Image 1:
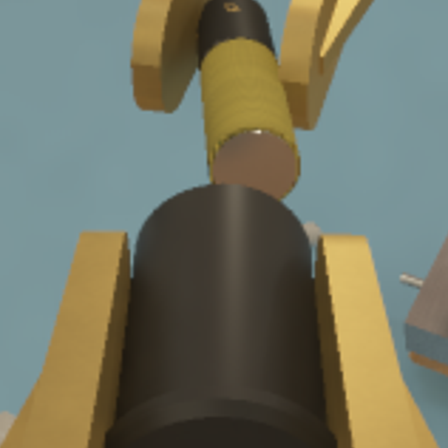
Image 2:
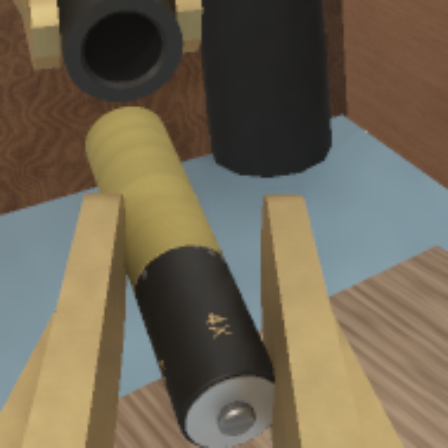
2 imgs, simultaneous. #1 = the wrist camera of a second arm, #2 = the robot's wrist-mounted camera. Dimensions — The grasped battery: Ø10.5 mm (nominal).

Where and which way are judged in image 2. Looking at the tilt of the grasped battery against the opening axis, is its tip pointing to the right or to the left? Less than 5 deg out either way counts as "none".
none
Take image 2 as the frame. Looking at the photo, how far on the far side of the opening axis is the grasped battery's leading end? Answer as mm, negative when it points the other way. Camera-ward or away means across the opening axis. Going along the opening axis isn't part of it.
1
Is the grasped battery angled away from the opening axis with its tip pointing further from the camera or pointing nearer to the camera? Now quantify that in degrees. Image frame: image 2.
4 deg nearer
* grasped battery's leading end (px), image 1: [254, 169]
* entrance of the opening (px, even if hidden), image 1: [222, 259]
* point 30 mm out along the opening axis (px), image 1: [224, 111]
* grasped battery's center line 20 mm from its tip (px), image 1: [242, 95]
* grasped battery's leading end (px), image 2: [124, 139]
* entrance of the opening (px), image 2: [124, 50]
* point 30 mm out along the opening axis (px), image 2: [167, 168]
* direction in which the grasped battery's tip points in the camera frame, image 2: [-0.26, -0.50, 0.83]
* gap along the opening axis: 20 mm
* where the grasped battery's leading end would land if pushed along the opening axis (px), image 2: [100, 63]
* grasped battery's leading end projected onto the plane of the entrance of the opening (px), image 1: [257, 274]
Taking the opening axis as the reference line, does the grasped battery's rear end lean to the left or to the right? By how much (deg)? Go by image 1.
3 deg left
